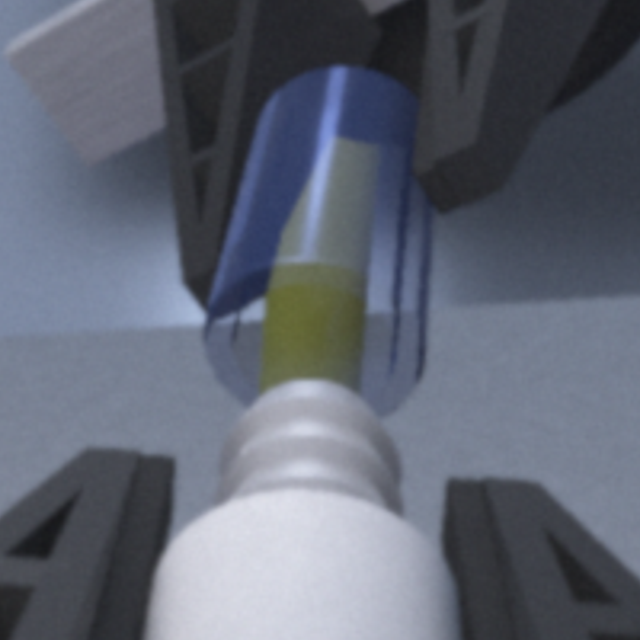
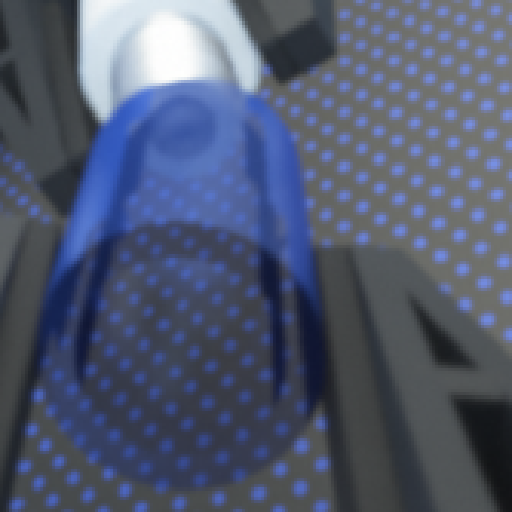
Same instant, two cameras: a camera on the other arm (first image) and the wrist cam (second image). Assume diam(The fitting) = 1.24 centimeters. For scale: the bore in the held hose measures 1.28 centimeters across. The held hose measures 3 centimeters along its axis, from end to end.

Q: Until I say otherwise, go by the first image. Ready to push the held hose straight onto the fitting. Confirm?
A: No. Tilt the held hose's back end 4° left and 5° away from the camera, pivoting on its leading end. Then guide it straight on.
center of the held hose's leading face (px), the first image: (313, 349)
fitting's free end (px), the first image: (311, 436)
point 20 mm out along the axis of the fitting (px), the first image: (317, 285)
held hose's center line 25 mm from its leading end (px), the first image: (341, 175)
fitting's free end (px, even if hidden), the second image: (182, 128)
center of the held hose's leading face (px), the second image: (194, 177)
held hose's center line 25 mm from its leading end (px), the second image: (182, 320)
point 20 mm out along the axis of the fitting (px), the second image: (202, 226)
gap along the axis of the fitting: 11 mm
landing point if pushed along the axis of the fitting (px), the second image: (184, 128)
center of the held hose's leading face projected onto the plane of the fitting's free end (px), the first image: (309, 437)
